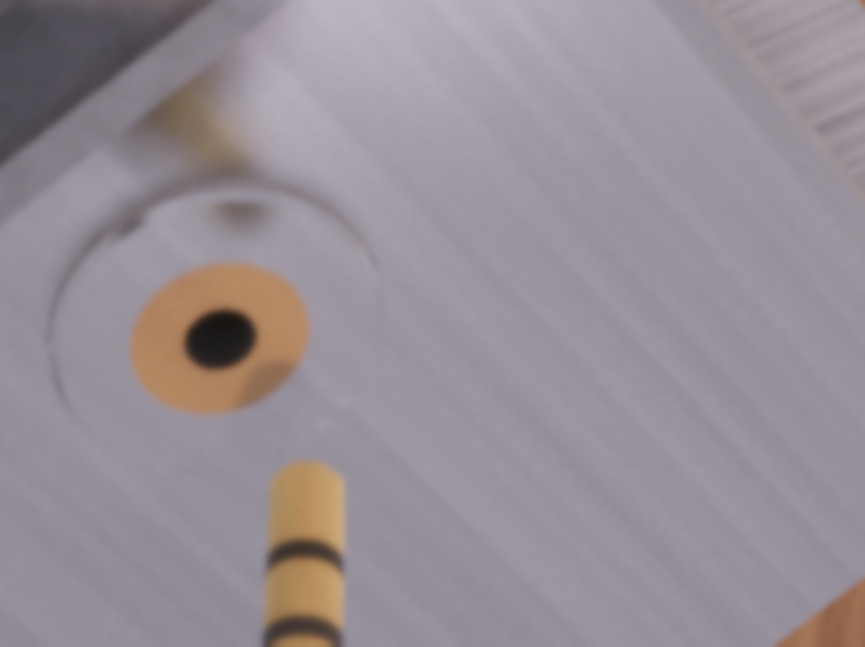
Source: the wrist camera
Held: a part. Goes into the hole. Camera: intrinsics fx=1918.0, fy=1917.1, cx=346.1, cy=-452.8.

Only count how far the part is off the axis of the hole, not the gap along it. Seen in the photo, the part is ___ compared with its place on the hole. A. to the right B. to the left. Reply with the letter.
A
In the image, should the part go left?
Yes
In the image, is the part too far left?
No
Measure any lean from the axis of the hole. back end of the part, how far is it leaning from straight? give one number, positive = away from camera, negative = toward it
+11°
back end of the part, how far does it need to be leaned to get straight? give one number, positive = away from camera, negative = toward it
-11°
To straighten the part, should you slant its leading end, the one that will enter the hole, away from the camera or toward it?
away
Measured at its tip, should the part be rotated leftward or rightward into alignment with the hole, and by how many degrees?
Leftward, 13°
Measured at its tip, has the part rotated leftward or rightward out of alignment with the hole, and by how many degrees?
Rightward, 13°
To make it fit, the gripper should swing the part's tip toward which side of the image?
Left
